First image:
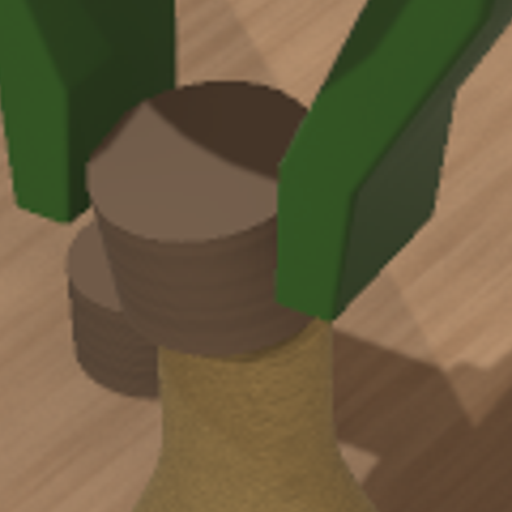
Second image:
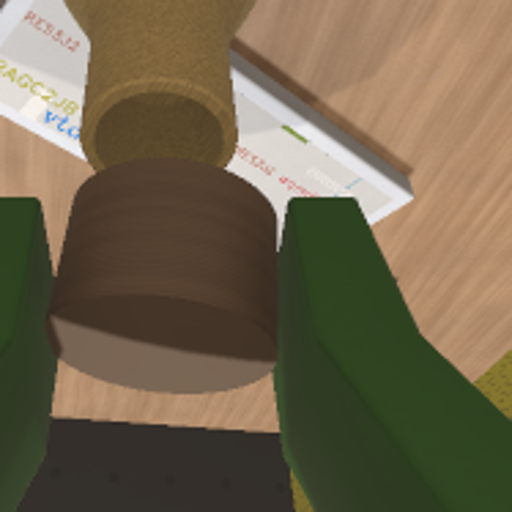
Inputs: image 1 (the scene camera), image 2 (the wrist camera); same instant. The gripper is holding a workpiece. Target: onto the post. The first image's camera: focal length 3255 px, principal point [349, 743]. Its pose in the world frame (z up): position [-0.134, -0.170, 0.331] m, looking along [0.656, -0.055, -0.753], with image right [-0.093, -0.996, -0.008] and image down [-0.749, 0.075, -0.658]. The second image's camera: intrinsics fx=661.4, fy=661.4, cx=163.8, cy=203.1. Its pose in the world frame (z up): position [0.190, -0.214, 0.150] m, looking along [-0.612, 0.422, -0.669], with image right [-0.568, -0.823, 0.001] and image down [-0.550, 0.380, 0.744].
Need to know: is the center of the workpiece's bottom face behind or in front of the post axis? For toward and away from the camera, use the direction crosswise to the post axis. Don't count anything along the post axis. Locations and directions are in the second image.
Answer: behind
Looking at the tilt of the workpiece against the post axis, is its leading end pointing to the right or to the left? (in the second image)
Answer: right
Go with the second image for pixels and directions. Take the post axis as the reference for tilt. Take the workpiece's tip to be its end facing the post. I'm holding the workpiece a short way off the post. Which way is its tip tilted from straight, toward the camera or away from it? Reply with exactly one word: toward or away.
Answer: toward
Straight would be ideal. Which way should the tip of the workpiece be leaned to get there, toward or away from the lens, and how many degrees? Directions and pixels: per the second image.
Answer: Away from the lens, 6°
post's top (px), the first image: [242, 305]
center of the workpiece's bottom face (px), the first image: [231, 276]
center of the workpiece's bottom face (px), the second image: [174, 222]
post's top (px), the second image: [158, 143]
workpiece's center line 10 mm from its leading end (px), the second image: [165, 294]
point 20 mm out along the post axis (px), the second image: [157, 272]
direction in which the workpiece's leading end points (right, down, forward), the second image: [0.10, -0.80, 0.59]
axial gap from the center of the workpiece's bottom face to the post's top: 8.8 mm
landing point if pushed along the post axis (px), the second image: [173, 171]
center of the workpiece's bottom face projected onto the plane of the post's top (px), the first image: [234, 337]
